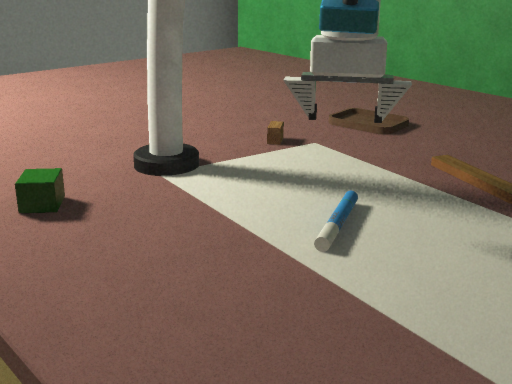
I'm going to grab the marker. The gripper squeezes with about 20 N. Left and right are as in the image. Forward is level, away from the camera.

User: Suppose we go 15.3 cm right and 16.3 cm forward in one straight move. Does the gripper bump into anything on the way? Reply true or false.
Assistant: false
